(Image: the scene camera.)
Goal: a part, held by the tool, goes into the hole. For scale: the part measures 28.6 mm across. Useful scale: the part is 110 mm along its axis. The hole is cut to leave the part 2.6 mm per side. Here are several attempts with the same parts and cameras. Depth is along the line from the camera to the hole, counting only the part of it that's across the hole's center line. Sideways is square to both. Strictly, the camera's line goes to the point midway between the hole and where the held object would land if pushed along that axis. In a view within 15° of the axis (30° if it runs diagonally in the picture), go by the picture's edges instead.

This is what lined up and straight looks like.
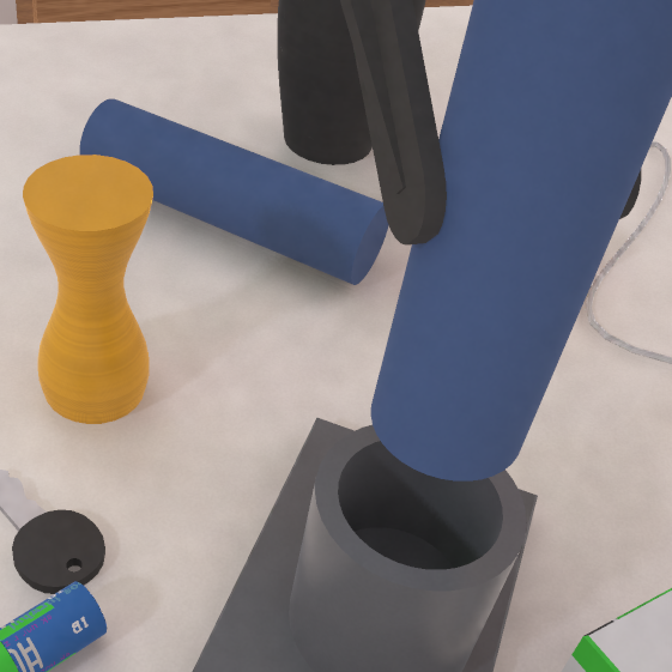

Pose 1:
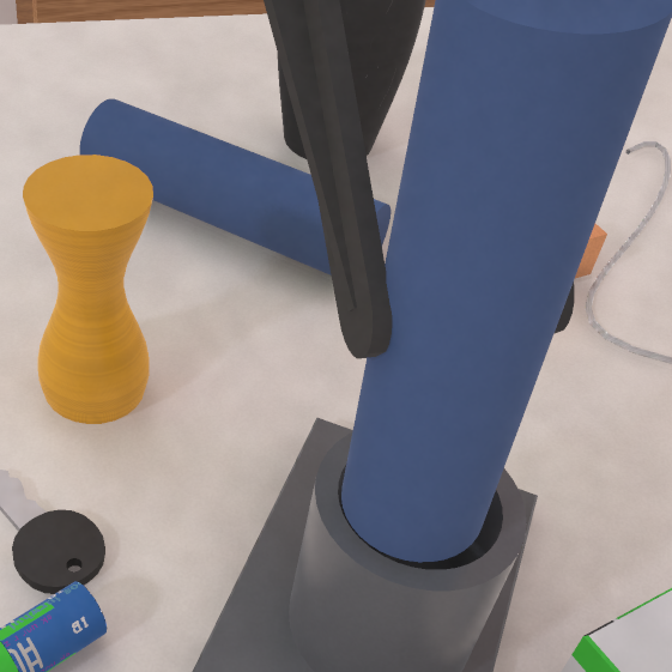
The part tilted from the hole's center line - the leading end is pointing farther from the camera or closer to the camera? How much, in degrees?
2° farther
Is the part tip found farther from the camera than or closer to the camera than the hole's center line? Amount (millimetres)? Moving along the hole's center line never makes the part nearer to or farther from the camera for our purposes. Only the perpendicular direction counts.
3.2 mm closer
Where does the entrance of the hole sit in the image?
x=419, y=499
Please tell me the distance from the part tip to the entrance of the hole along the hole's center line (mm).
2.4

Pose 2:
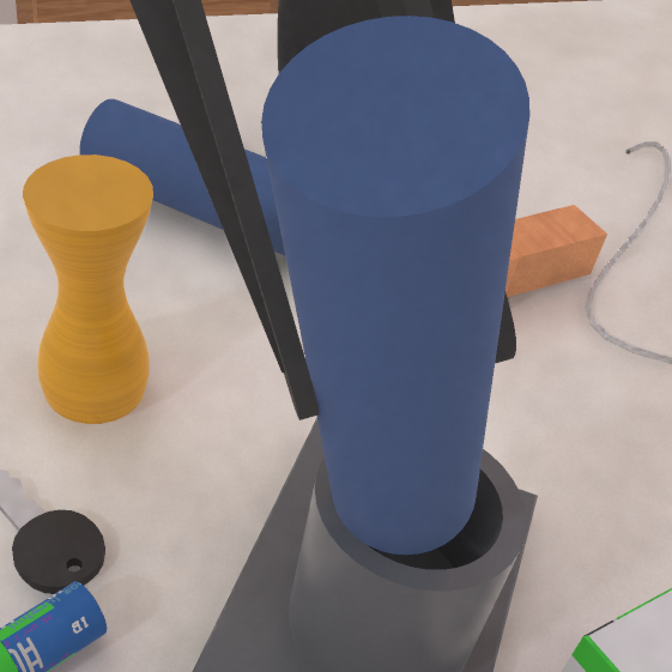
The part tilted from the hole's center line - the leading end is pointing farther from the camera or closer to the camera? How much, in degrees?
20° farther
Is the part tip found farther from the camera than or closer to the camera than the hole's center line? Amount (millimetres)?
2.4 mm closer
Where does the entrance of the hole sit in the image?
x=419, y=499
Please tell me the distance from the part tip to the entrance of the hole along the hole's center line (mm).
5.2

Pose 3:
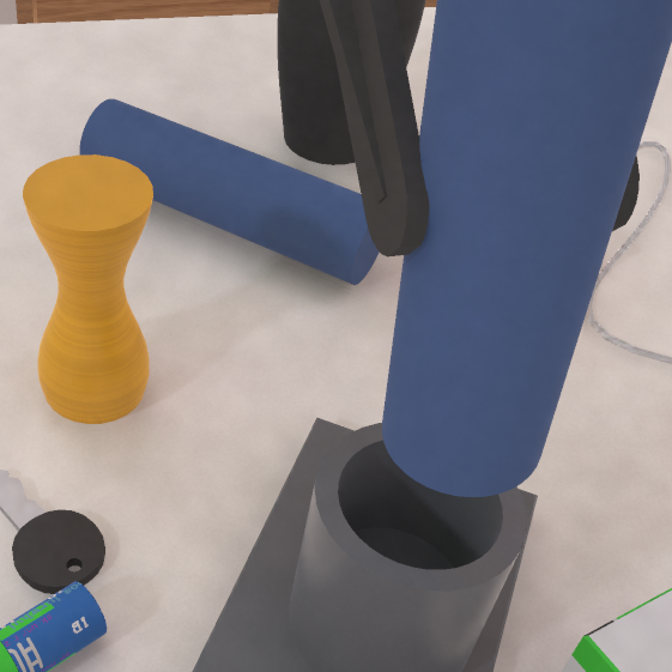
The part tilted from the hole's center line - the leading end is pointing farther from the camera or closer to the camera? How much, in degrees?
3° farther
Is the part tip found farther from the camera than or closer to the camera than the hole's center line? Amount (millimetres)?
5.0 mm closer
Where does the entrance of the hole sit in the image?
x=419, y=499
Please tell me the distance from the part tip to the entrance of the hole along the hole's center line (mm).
27.6

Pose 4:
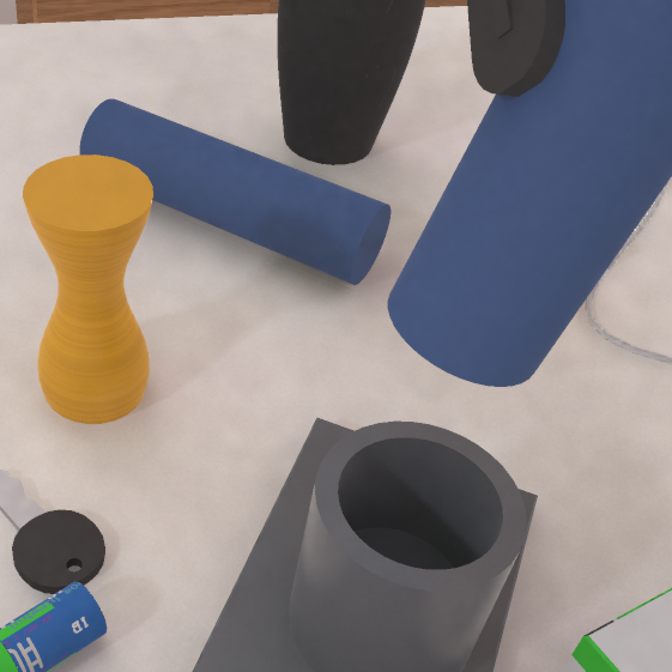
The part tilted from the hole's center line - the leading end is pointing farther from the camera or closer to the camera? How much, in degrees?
8° closer
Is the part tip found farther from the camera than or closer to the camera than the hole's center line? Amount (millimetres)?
3.3 mm farther
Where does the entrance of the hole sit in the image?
x=419, y=499
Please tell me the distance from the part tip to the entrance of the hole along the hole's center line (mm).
44.4

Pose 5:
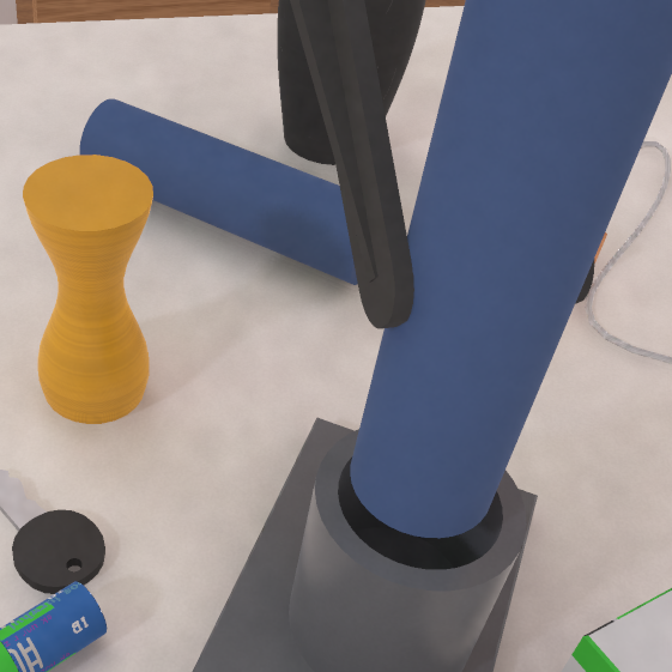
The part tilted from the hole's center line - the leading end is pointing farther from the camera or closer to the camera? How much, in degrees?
0°
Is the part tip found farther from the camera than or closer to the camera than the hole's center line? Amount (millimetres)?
0.2 mm farther
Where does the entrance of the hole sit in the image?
x=419, y=499
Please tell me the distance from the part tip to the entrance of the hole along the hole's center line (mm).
5.9

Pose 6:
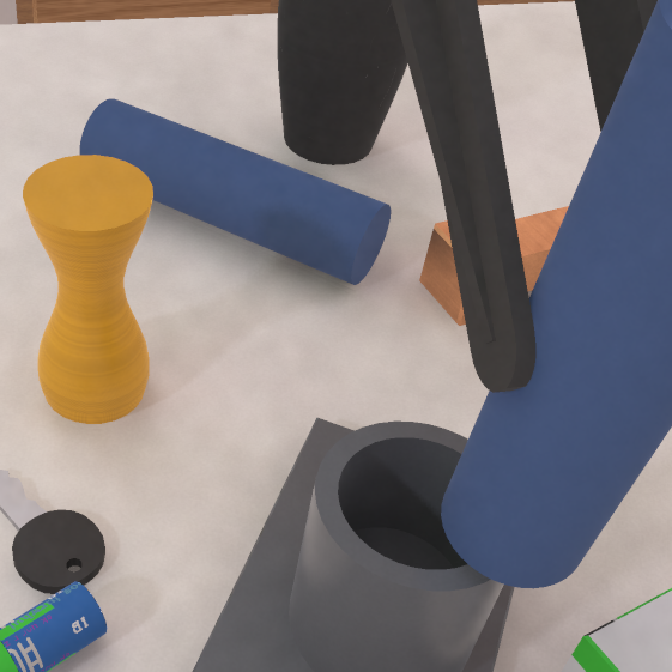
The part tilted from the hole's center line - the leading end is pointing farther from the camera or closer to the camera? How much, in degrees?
3° farther
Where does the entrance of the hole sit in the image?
x=419, y=499
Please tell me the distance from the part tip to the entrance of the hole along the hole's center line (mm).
2.5

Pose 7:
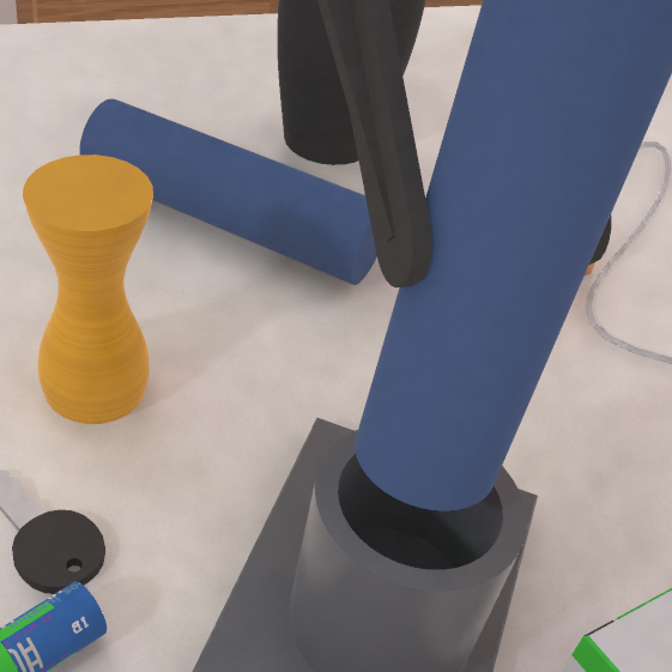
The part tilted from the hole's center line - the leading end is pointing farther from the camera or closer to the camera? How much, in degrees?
5° closer
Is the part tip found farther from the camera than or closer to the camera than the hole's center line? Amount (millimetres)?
3.1 mm farther
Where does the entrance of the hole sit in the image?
x=419, y=499
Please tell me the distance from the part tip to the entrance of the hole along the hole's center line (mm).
9.5
